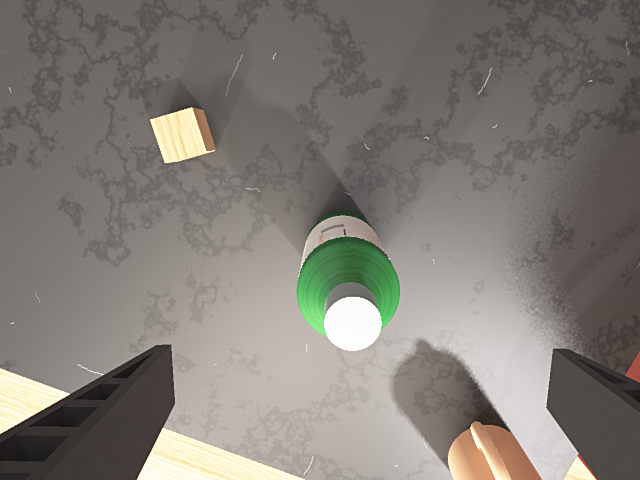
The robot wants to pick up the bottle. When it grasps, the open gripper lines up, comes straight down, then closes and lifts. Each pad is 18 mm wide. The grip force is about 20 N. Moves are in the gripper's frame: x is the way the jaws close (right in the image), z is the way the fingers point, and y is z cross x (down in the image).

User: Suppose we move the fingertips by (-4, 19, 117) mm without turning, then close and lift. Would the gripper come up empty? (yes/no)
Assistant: no

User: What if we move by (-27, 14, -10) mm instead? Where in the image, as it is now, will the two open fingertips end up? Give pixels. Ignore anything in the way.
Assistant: (62, 440) and (457, 445)

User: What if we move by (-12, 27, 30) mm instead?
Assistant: (171, 401) and (467, 404)
